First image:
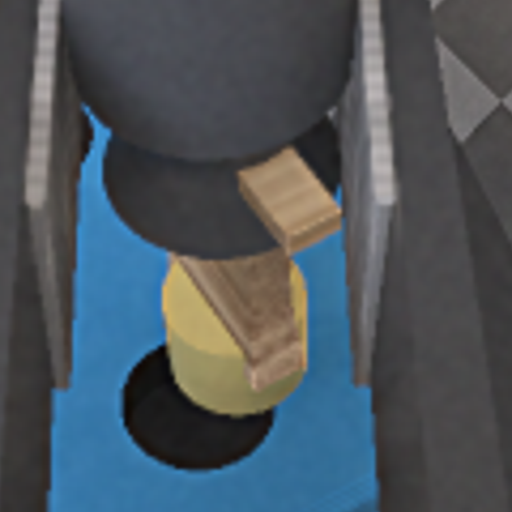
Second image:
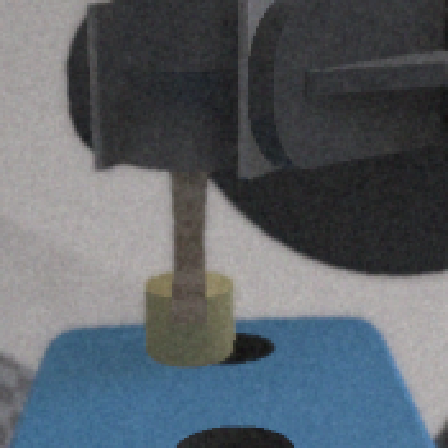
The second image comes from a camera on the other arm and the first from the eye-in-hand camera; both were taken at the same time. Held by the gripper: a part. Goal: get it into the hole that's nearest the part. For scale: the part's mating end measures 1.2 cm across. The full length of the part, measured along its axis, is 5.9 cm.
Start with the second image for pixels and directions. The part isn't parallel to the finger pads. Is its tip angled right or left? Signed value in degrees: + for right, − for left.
-3
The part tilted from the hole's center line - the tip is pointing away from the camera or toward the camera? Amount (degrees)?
3° away
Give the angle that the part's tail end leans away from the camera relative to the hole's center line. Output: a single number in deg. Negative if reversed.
-3
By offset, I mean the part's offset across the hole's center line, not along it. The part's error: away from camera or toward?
Toward the camera.
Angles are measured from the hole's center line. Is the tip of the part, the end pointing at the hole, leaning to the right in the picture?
No
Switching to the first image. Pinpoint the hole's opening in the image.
(198, 402)
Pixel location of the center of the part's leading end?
(239, 359)
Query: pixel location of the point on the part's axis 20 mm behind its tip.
(227, 220)
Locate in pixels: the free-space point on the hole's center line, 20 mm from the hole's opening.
(195, 271)
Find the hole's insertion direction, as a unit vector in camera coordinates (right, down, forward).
[-0.07, 0.65, 0.76]
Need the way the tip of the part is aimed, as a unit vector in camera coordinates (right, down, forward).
[-0.02, 0.66, 0.75]
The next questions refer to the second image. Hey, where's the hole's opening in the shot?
(227, 348)
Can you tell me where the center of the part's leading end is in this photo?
(189, 351)
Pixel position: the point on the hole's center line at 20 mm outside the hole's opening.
(223, 207)
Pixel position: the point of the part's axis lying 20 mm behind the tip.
(189, 210)
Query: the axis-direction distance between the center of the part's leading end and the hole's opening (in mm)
0.4
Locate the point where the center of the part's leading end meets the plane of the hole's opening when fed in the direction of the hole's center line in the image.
(189, 354)
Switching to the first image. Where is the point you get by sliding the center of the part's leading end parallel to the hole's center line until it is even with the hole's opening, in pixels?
(239, 361)
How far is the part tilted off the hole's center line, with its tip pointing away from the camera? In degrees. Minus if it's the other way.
-1
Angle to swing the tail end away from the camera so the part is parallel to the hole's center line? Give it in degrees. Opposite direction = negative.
-1
